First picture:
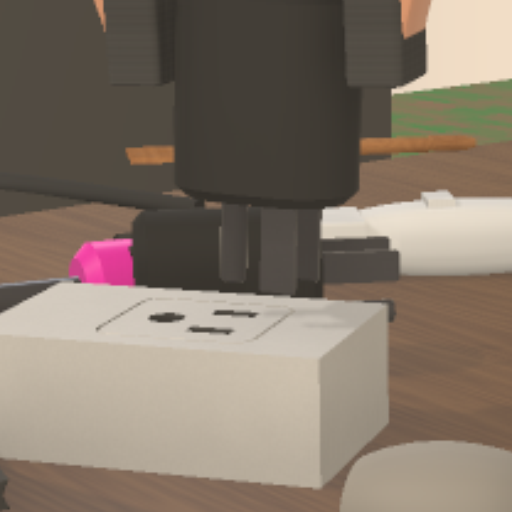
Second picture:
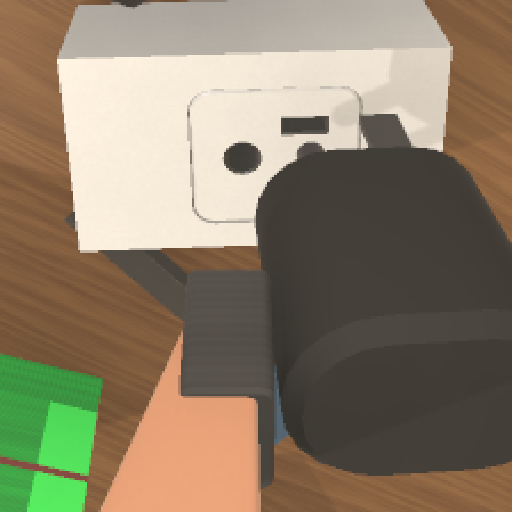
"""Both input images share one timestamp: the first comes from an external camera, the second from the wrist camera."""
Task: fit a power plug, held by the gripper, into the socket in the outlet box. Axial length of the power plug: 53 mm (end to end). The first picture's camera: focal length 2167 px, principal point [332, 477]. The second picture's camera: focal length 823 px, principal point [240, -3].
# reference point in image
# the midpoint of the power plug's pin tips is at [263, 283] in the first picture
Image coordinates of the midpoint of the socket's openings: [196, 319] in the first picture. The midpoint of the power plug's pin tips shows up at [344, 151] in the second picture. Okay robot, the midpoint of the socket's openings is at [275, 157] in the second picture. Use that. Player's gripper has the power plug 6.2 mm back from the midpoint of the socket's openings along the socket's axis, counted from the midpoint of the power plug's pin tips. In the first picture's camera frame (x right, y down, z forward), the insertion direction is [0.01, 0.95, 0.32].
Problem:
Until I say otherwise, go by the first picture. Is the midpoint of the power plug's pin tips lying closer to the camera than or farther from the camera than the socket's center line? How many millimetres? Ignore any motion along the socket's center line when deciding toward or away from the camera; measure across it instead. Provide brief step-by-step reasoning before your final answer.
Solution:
The first picture: tip at [263, 283], socket at [196, 319]
The second picture: tip at [344, 151], socket at [275, 157]
Let g be the gap along the axis, d the offset away from the first picture's camera, and s the offset to the right in the first picture
s ≈ 12.2 mm
In the first picture it looks 6.1 mm out along the axis: 0.97 g + 0.25 d = 6.1
In the second picture it looks 0.4 mm out along the axis: 0.56 g - 0.8 d - 0.22 s = 0.4
Solving: g = 6.2 mm, d = 0.5 mm
=> Farther, 0.5 mm

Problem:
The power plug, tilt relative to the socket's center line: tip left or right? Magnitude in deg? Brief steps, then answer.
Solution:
Tip at [263, 283]
30 mm back along its center line: [267, 117]
If it were straight, that would be at [259, 117]
The difference has a component of 7.6 px right
At about 5.68 px/mm, that's 7.6 / 5.68 = 1.3 mm
Its back end leans asin(1.3 / 30) = 2° that way, so its tip points left
=> Left, 2°

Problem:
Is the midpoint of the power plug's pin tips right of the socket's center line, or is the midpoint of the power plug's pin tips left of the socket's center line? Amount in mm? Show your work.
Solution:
Tip at [263, 283], socket at [196, 319]
Gap along the axis ≈ 6.2 mm
Pushed straight in, it lands at [264, 317]
Its miss has a component of 67.7 px right
Scale that way ≈ 5.53 px/mm
Offset = 67.7 / 5.53 = 12.2 mm
=> Right, 12.2 mm

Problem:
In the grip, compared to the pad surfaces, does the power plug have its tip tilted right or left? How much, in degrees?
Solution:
Left, 4°

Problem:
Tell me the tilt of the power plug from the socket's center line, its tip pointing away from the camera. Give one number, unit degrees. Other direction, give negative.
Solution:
-1

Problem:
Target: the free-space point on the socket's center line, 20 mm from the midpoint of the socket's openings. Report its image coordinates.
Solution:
[193, 210]

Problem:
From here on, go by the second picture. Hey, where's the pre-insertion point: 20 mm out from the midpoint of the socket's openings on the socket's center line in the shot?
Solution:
[284, 229]

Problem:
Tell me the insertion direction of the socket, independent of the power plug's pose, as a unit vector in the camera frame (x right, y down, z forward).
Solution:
[-0.03, -0.38, 0.92]

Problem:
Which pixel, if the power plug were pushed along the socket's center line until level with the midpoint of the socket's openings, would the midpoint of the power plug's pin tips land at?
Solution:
[339, 131]

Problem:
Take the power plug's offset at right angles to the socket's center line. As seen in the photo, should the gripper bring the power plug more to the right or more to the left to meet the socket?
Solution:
It should bring it more to the left.
